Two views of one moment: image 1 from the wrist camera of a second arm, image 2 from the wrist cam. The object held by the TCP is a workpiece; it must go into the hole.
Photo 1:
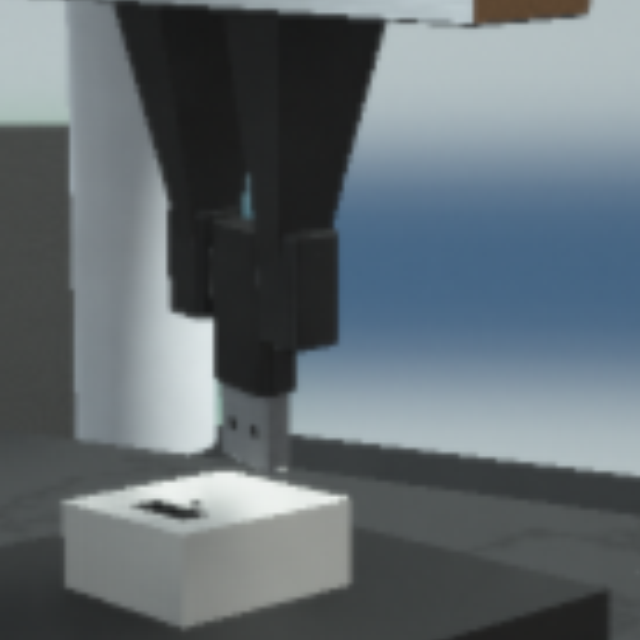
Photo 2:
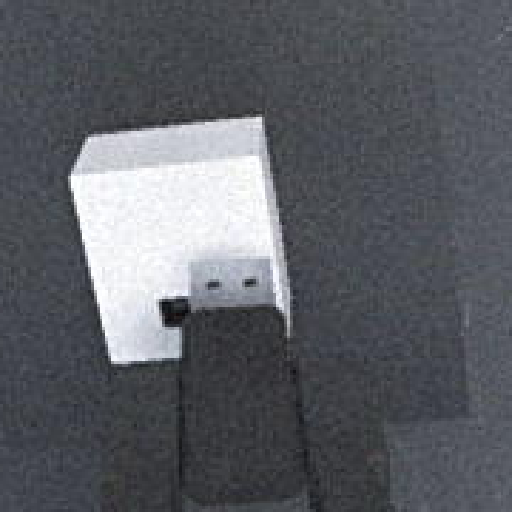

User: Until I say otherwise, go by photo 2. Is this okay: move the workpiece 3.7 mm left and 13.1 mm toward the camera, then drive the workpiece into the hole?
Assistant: Not yet. That move goes the wrong way. Tilt the workpiece's back end 7° left and 4° toward the camera, pivoting on its tip. Twist it 6° counterclockwise, as seen from its back end. Shift the workpiece 3.7 mm left and 13.1 mm away from the camera. Then push it straight in.
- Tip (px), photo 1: (256, 459)
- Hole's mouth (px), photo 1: (169, 510)
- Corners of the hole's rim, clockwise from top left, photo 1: (131, 505), (156, 500), (208, 514), (183, 519)
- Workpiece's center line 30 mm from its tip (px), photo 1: (253, 269)
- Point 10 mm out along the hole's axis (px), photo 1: (168, 446)
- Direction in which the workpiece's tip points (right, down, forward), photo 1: [0.03, 0.96, 0.26]
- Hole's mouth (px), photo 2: (200, 310)
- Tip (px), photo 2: (230, 270)
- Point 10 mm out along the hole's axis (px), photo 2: (194, 351)
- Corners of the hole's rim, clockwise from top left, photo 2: (159, 300), (237, 293), (242, 320), (165, 327)
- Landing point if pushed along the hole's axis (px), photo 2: (234, 243)
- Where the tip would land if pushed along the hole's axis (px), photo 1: (256, 506)
